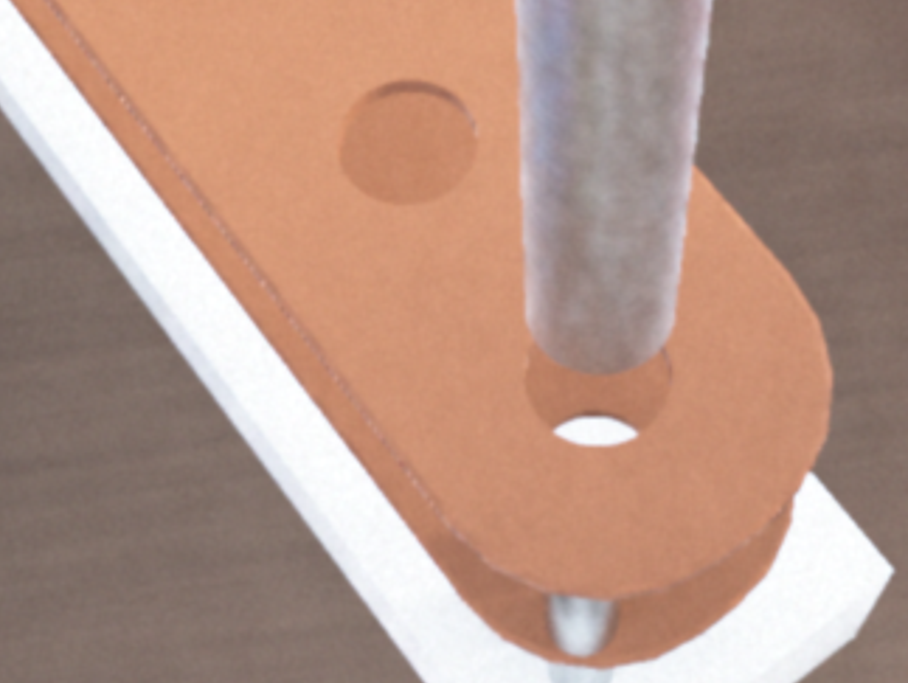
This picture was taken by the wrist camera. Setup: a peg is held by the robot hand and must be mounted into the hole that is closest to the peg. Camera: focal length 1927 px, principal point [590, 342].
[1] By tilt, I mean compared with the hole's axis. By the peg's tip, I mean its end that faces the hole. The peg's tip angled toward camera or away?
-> toward
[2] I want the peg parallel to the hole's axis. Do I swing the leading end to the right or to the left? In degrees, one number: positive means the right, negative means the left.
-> 0.3
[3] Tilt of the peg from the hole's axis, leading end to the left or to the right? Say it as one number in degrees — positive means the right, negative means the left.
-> -0.3
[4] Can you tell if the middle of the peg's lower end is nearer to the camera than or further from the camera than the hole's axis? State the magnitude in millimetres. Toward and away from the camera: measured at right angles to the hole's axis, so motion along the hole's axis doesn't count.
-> Nearer, 0.9 mm
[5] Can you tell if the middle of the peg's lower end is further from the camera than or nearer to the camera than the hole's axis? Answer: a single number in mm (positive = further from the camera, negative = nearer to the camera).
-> -0.9
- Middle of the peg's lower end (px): [600, 307]
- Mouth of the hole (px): [597, 374]
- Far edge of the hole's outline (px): [600, 306]
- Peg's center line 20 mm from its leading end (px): [609, 96]
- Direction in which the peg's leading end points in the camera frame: [-0.02, 0.45, 0.89]
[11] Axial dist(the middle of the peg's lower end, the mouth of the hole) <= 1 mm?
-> No
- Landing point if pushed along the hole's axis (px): [597, 389]
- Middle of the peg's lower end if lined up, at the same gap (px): [600, 292]
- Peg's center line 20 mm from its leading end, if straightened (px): [606, 130]
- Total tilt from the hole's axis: 5.0 degrees
